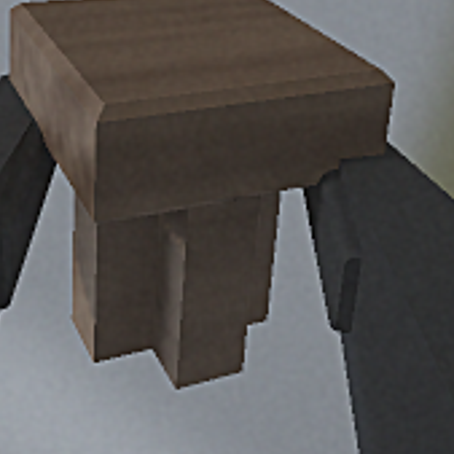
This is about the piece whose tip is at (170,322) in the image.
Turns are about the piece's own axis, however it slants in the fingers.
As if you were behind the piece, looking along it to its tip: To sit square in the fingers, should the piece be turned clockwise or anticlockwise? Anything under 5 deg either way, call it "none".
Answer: clockwise

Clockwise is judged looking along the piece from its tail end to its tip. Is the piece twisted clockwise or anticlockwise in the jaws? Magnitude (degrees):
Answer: 25.4 deg anticlockwise
